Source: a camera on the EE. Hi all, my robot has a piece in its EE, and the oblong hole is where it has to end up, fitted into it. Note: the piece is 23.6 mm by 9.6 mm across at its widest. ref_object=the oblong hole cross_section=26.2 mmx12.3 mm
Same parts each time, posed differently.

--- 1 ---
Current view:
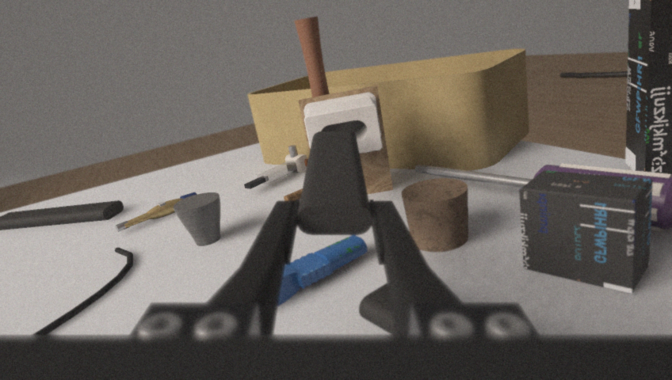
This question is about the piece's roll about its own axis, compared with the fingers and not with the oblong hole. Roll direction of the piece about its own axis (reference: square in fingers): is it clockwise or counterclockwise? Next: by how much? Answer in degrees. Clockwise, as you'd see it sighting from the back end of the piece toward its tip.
0°

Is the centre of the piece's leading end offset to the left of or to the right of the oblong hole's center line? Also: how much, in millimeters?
left, 5.1 mm
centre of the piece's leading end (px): (334, 140)

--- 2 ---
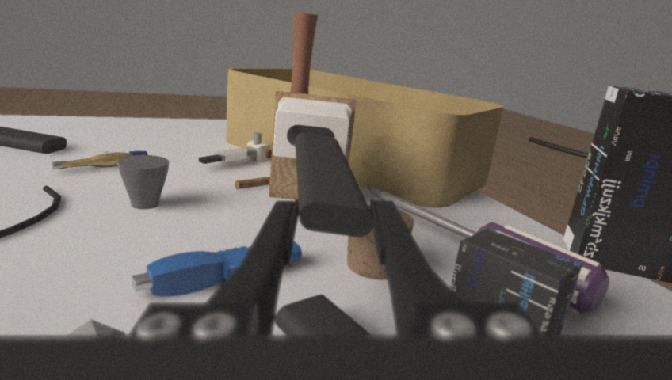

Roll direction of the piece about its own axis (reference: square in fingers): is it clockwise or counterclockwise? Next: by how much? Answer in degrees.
clockwise, 11°

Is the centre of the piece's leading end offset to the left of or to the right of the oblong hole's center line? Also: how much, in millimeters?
right, 3.5 mm
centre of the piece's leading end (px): (317, 143)

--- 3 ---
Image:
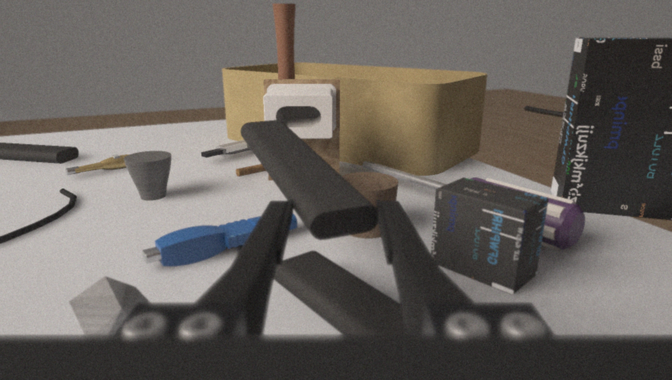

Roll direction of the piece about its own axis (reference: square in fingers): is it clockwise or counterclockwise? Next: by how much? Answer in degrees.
clockwise, 1°

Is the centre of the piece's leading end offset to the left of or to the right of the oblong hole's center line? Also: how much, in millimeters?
left, 15.6 mm
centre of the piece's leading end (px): (263, 130)

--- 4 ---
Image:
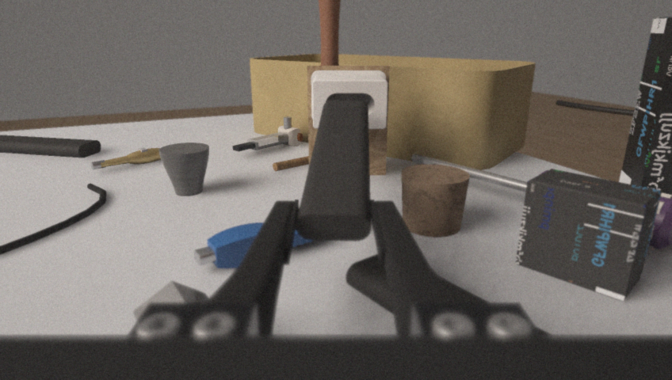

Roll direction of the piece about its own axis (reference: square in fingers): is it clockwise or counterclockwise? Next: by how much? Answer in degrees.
0°

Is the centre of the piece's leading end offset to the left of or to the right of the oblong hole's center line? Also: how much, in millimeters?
left, 2.5 mm
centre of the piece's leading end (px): (345, 109)

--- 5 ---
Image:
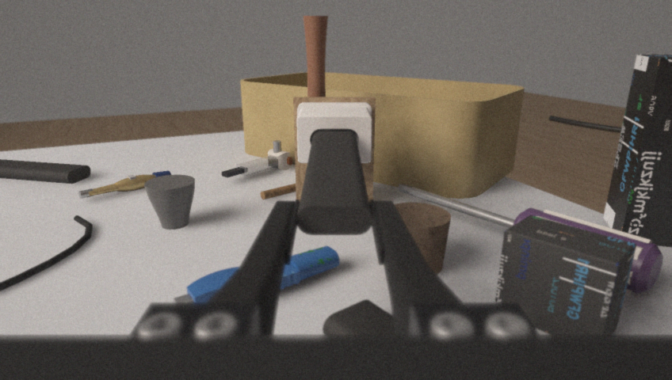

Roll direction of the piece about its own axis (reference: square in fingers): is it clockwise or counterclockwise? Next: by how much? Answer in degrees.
0°

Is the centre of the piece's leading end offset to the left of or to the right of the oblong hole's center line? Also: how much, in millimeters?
0.0 mm
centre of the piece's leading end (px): (334, 140)

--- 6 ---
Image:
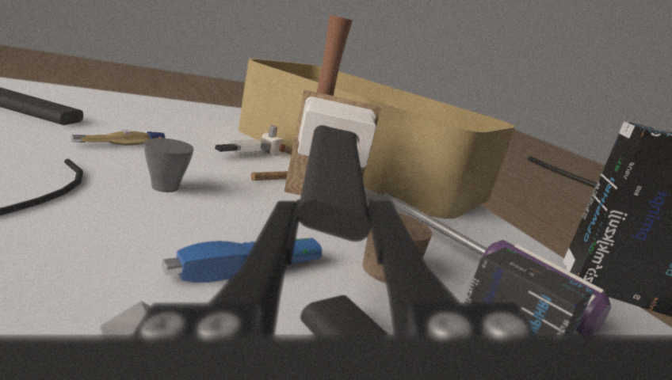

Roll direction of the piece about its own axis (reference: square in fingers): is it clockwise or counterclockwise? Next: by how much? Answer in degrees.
clockwise, 19°

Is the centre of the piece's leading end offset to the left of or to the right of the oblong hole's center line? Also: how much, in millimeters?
left, 0.9 mm
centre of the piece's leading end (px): (334, 138)
